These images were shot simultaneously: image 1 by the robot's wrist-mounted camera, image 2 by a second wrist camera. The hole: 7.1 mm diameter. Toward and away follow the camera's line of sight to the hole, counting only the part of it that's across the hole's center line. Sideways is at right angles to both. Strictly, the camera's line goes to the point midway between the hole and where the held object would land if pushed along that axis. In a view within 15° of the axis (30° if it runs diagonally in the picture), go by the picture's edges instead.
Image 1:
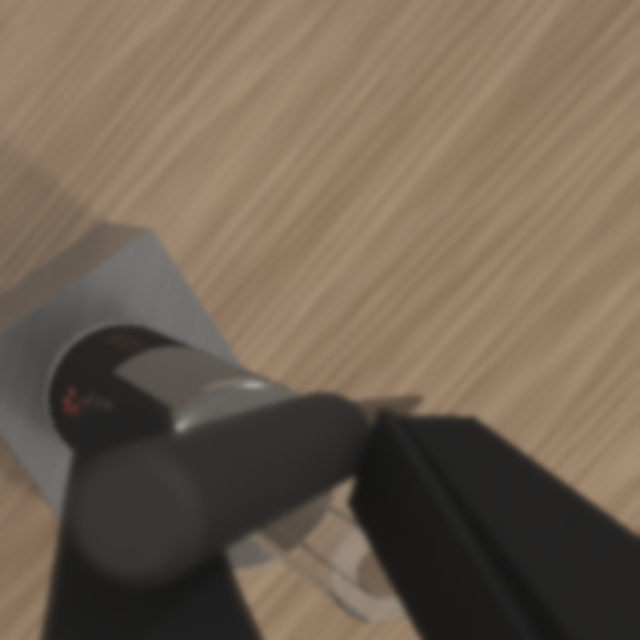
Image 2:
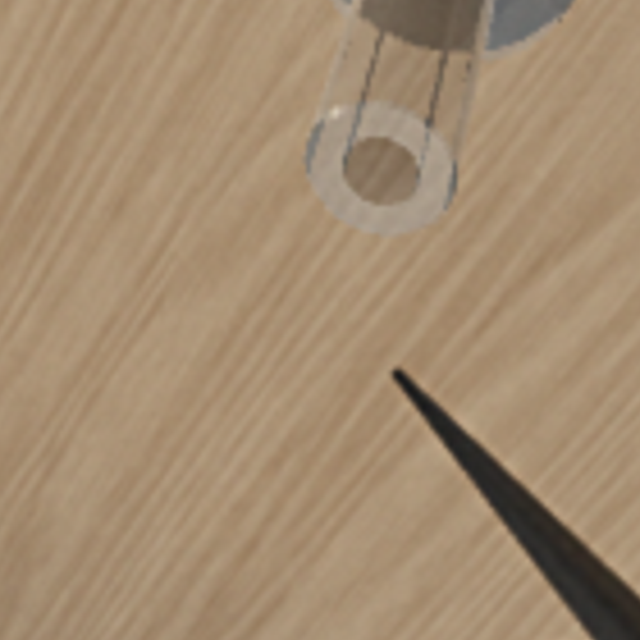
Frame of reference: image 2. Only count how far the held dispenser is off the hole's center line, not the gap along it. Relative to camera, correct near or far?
Near

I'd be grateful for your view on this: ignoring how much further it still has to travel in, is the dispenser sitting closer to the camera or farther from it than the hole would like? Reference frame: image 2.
farther

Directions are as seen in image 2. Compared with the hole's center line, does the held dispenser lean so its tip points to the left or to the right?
left

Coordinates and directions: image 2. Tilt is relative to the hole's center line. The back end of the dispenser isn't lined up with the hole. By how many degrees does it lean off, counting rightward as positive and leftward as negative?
+34°

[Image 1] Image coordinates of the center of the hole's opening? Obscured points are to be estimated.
x=384, y=572

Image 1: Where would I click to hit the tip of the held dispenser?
x=417, y=399

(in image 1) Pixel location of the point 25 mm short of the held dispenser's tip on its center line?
x=375, y=417

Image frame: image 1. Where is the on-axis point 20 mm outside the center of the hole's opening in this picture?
x=463, y=624

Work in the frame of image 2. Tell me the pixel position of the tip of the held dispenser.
x=396, y=373

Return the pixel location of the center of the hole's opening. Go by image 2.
x=380, y=171

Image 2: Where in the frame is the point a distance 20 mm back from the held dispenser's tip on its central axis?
x=496, y=484

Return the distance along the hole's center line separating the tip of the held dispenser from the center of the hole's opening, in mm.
0.5

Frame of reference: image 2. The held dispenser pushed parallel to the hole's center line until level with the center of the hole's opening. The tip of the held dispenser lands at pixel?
x=397, y=369

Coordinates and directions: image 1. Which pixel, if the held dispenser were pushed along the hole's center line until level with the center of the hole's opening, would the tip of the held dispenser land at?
x=415, y=398

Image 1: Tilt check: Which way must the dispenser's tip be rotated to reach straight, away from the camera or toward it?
The tip must be rotated 33° toward the camera.

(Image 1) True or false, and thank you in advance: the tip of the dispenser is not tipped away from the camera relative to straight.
False
